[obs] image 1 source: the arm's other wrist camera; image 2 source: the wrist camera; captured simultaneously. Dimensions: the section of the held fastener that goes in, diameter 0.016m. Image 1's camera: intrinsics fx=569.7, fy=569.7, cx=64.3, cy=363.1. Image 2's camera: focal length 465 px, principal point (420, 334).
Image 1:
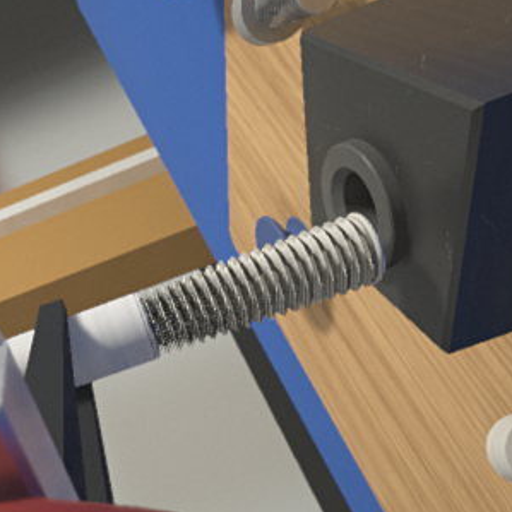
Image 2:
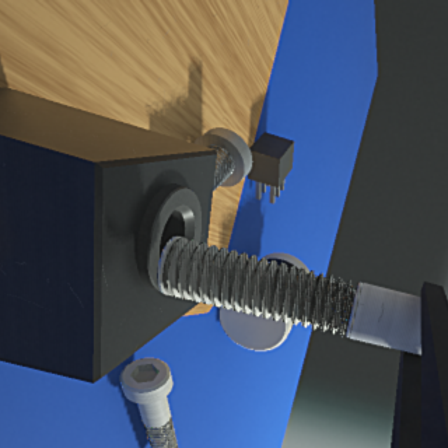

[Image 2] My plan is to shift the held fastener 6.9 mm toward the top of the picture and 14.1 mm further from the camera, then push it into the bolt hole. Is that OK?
Not yet. Swing the held fastener's tail end 2.1° nearer to the camera, pivoting on its tip. Then make that move, and guide it straight in.
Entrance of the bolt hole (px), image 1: (353, 210)
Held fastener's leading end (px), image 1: (366, 247)
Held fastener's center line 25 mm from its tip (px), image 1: (249, 289)
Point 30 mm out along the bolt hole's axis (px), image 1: (228, 258)
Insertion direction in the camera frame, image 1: [0.93, -0.35, -0.10]
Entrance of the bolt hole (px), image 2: (178, 240)
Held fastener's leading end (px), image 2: (170, 265)
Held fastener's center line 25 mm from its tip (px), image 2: (268, 289)
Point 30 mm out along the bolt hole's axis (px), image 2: (281, 269)
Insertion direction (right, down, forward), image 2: [-0.96, -0.26, -0.10]
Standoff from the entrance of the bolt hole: 5.8 mm
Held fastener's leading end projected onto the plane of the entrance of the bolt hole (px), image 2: (147, 258)
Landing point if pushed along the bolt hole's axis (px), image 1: (393, 237)
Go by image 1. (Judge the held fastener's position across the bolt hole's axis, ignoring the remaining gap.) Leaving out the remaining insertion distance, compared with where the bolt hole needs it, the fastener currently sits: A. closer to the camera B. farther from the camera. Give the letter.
A
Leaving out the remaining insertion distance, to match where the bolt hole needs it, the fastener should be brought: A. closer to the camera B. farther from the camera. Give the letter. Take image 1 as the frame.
B
